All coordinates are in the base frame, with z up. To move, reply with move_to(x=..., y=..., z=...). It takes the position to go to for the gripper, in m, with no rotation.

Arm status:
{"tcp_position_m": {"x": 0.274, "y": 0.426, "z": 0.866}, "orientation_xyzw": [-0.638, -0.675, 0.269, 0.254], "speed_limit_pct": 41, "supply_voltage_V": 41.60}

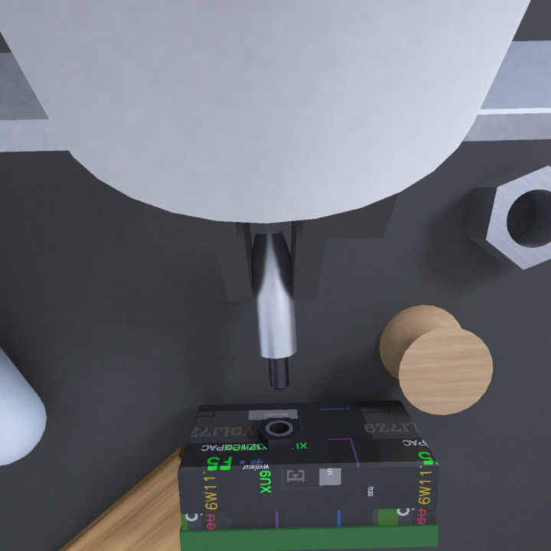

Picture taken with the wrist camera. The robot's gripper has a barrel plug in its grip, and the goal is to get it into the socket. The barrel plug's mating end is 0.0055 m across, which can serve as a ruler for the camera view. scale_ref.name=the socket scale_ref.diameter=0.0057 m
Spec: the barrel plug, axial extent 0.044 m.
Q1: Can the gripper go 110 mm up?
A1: move_to(x=0.274, y=0.426, z=0.976)
